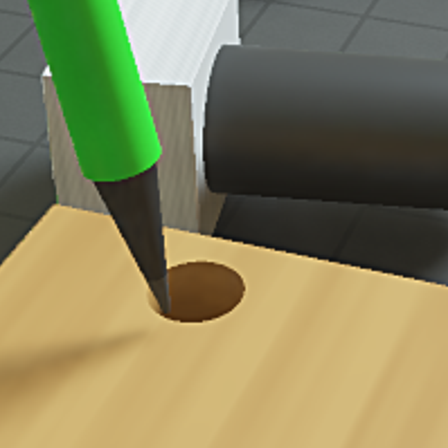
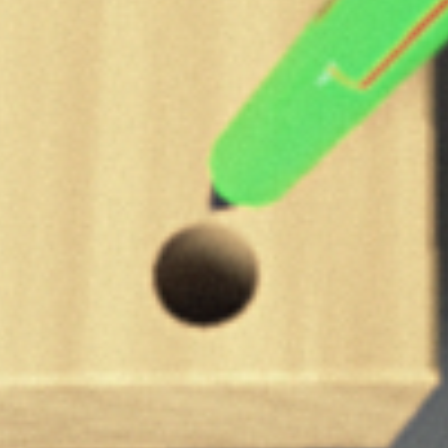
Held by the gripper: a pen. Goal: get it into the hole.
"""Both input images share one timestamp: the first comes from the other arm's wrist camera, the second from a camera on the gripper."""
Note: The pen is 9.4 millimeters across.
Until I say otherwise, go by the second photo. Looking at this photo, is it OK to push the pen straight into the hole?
Not yet. Tilt the pen's back end 11.6° left, pivoting on its bottom. Move the pen 7.1 mm toward the bottom of the picture. Then slide it straight in.
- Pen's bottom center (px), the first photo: [166, 311]
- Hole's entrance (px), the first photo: [196, 291]
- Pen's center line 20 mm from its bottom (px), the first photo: [124, 171]
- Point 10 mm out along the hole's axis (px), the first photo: [191, 227]
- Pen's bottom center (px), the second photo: [211, 208]
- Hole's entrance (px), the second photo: [206, 274]
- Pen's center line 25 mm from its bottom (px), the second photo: [261, 155]
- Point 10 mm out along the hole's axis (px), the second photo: [205, 256]
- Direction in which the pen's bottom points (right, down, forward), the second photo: [-0.34, 0.35, 0.88]
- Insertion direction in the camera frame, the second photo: [-0.14, 0.37, 0.92]
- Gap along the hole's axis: 2.3 mm
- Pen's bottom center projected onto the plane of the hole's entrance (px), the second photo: [212, 213]
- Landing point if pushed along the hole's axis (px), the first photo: [167, 325]
